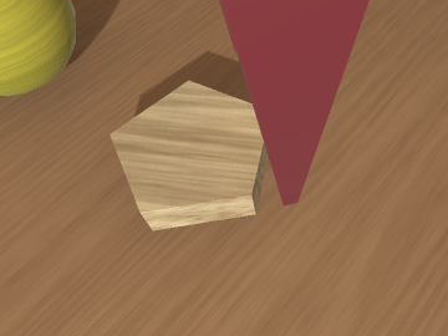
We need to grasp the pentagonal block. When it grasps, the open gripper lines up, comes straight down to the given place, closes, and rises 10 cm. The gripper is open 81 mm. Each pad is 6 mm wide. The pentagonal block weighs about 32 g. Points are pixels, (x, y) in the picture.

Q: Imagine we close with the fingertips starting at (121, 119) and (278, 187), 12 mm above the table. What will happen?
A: It's held firmly, and lifts cleanly.
